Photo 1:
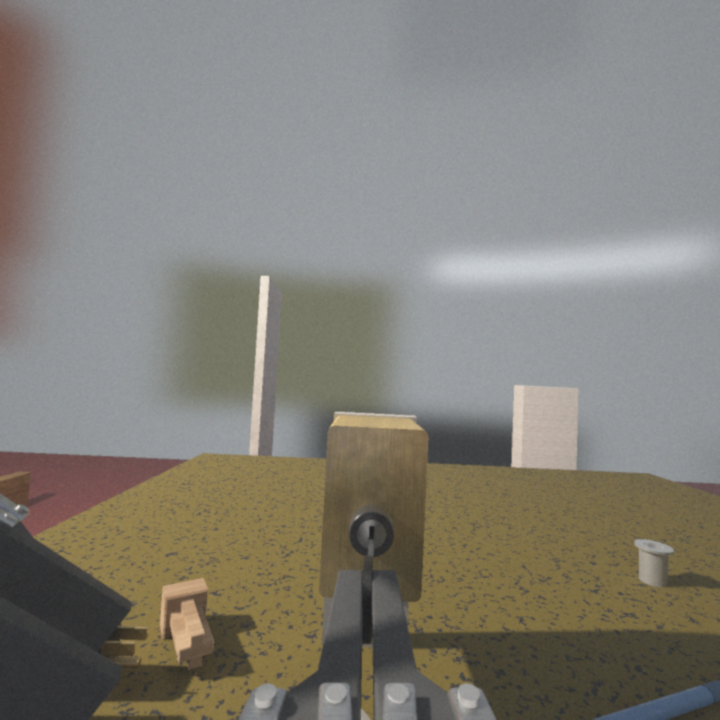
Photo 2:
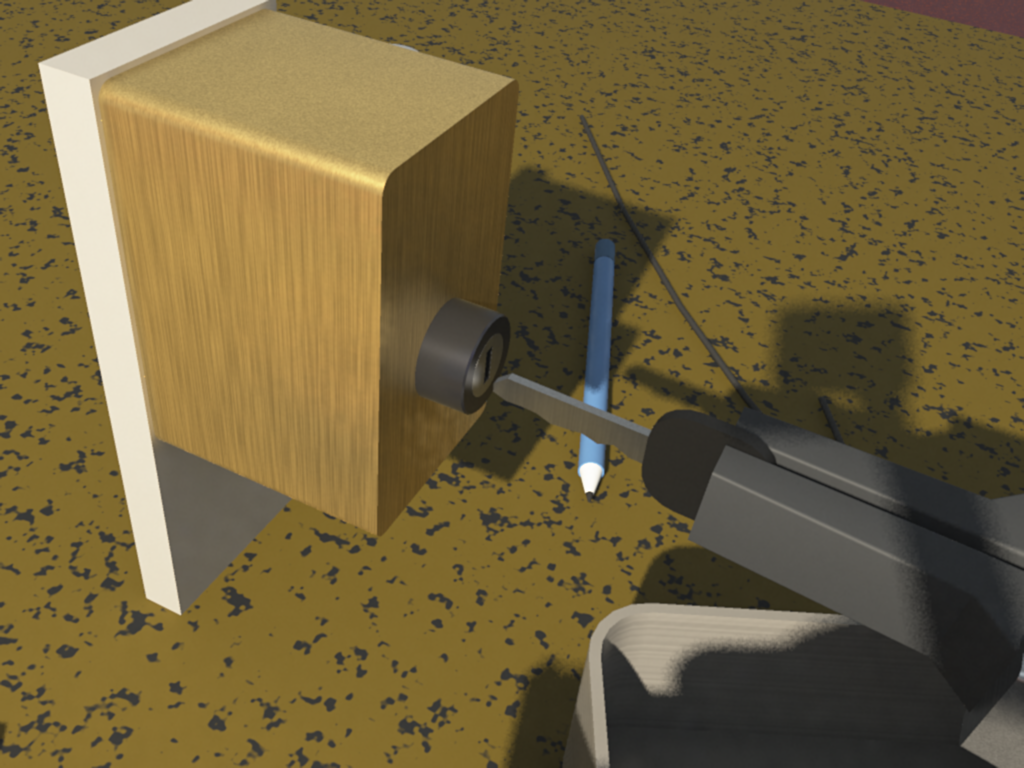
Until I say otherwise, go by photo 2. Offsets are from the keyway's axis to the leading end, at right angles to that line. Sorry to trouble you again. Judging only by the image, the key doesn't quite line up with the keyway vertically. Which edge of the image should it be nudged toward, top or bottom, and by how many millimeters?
Top, 3.1 mm
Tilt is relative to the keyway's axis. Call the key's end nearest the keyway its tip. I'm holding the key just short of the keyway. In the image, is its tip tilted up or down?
Up
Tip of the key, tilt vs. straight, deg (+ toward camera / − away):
-2°
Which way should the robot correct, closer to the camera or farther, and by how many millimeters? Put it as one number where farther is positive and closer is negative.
-2.8 mm
